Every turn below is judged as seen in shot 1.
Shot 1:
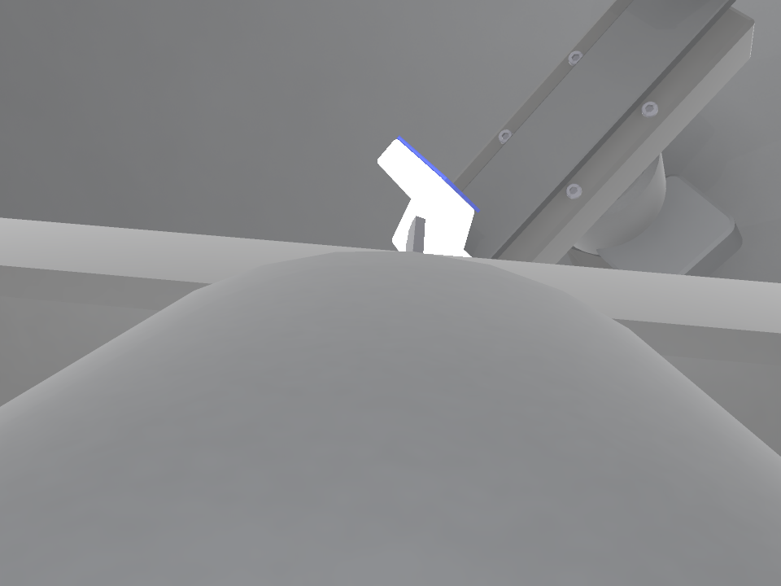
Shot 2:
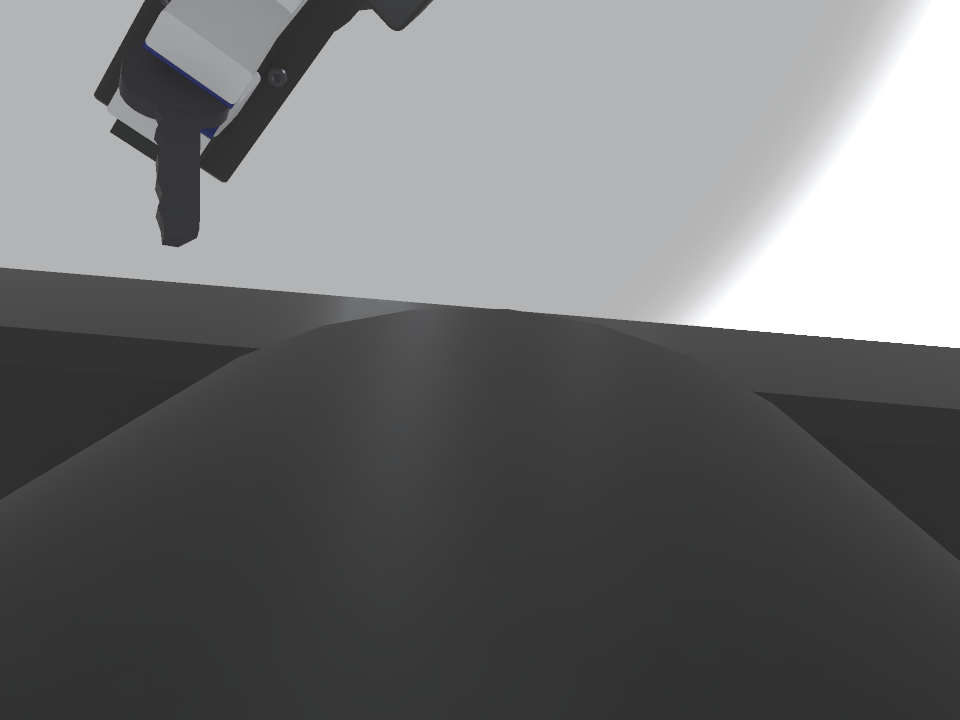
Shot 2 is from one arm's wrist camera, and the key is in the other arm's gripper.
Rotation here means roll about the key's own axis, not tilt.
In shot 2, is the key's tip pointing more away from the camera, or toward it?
toward
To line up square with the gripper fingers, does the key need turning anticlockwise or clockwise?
anticlockwise
